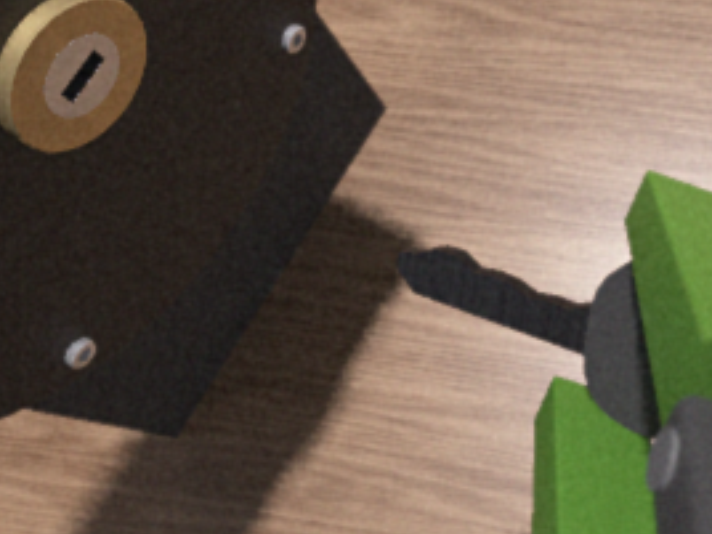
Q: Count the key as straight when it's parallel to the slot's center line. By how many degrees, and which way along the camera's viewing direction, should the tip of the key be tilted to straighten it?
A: 10° toward the camera
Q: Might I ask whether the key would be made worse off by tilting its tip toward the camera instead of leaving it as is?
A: No
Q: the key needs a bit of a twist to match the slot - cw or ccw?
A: cw
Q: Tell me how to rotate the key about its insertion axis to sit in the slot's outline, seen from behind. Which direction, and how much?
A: Clockwise, 35 degrees
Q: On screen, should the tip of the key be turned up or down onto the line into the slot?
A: up
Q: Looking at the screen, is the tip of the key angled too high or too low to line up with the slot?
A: Too low
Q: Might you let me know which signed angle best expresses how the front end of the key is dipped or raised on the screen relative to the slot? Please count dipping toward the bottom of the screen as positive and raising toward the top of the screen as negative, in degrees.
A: +8°
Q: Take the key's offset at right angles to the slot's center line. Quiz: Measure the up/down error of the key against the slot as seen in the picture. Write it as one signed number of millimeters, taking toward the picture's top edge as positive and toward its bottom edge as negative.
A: -1.0 mm
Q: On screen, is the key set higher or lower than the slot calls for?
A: lower
